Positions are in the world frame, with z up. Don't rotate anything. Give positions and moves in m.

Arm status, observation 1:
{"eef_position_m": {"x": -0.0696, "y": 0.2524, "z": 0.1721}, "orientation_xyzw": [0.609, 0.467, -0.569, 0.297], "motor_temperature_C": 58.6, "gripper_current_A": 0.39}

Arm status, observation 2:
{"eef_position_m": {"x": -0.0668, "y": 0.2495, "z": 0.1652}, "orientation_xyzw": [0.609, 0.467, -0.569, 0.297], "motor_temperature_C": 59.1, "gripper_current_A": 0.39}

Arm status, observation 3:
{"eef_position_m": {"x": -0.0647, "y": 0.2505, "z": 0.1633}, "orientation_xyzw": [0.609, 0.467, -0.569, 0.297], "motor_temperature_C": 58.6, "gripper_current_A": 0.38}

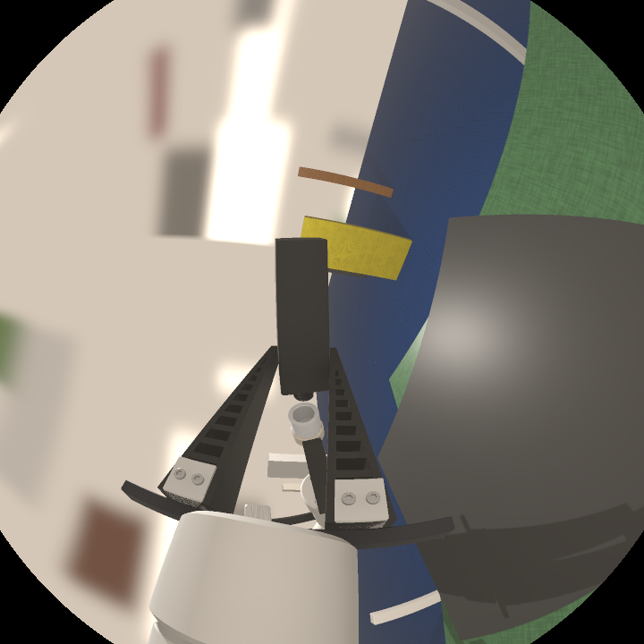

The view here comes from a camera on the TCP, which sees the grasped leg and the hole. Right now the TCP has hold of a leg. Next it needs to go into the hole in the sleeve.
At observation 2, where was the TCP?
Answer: {"x": -0.0668, "y": 0.2495, "z": 0.1652}

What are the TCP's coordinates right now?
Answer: {"x": -0.0647, "y": 0.2505, "z": 0.1633}

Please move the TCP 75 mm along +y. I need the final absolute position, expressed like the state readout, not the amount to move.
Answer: {"x": -0.0647, "y": 0.3255, "z": 0.1633}
